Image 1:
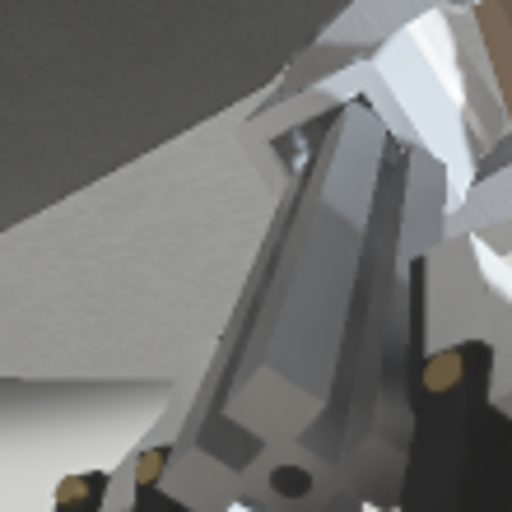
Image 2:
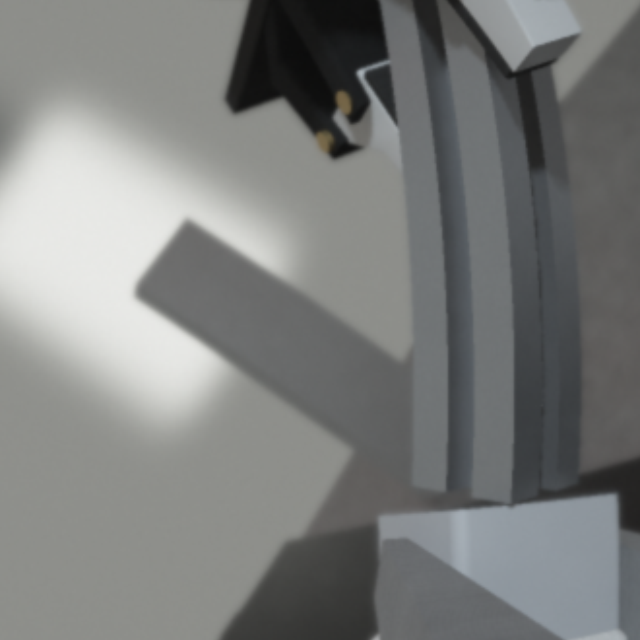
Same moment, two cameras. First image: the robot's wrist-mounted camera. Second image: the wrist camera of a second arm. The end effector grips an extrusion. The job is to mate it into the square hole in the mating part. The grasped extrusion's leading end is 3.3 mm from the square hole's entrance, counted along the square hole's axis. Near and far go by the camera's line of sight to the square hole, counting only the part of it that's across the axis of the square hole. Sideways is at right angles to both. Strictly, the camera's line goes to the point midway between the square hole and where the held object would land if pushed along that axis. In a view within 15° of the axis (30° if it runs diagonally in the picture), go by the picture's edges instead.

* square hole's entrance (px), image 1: (344, 168)
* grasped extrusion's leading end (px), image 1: (366, 175)
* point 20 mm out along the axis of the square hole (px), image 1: (307, 220)
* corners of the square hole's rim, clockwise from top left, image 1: (267, 142), (360, 94), (425, 193), (330, 236)
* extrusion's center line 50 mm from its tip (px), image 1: (334, 304)
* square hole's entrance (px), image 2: (493, 506)
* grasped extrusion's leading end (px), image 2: (496, 485)
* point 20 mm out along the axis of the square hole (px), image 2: (485, 387)
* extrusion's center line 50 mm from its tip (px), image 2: (486, 169)
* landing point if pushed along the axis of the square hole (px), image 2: (497, 506)
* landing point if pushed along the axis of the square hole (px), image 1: (371, 167)
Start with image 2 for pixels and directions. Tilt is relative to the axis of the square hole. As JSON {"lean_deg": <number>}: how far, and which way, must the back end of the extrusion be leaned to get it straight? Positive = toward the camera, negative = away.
{"lean_deg": -12}
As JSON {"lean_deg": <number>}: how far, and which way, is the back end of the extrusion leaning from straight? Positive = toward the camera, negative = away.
{"lean_deg": 12}
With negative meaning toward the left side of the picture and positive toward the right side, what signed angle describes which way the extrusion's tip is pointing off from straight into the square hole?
-6°
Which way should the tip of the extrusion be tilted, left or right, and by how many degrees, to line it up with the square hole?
Right, 6 degrees
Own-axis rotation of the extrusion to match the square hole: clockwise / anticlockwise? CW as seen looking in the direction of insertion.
clockwise
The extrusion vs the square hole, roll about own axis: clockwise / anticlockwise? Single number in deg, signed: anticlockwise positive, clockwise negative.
+22
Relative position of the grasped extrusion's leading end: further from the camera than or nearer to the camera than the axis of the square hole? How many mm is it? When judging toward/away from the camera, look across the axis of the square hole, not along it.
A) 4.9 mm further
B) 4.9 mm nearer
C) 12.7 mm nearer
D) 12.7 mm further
B
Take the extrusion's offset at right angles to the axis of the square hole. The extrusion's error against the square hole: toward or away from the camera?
Toward
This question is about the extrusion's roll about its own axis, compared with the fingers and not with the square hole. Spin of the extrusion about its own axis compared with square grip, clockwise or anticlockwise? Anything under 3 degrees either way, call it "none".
anticlockwise
